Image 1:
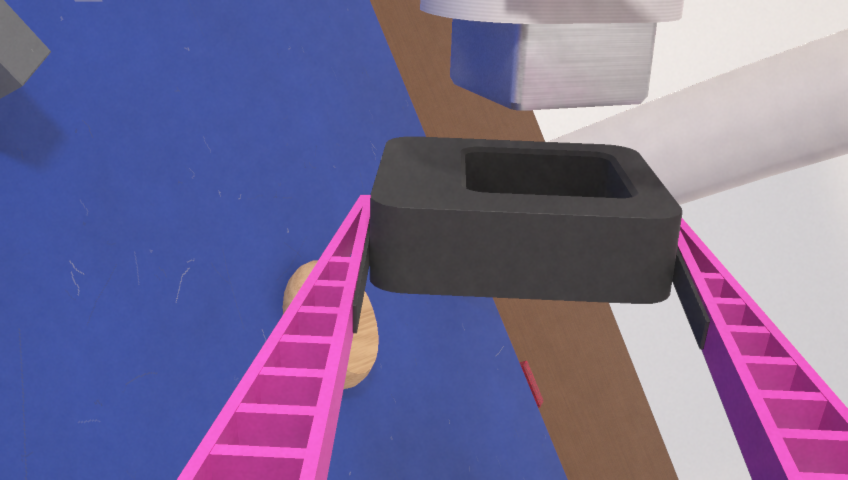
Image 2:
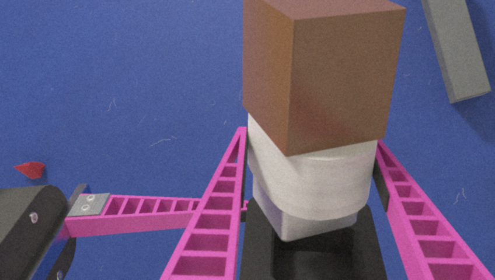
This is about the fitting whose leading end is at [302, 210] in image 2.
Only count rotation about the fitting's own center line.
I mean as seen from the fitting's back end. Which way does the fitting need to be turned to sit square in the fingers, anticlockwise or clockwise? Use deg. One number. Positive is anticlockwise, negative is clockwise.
-23
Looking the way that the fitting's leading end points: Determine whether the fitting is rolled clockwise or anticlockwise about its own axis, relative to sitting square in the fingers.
Anticlockwise
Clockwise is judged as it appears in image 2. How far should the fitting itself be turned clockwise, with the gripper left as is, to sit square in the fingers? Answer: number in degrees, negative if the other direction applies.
23
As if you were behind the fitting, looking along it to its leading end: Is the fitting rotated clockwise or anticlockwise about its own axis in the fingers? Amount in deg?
Anticlockwise, 23 deg
